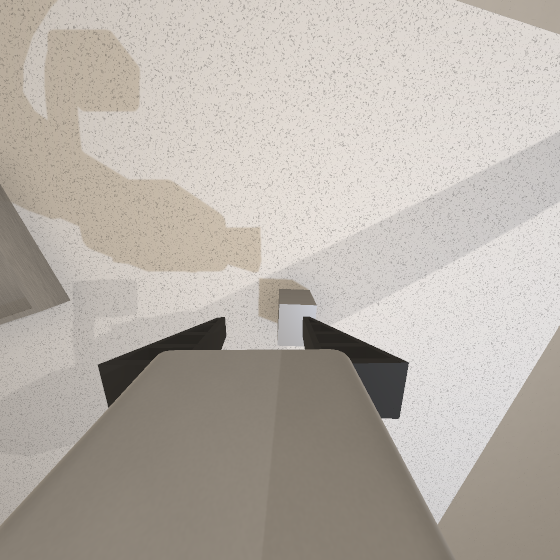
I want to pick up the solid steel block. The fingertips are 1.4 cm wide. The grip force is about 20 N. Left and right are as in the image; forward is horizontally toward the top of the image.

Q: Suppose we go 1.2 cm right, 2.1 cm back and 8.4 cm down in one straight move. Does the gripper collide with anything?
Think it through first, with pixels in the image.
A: Path of the gripper's tip: [264, 326] to [280, 308]
Height above the table: 9.2 cm to 0.8 cm
After 4.7 cm, a finger hits the solid steel block at [303, 307].
Answer: Yes
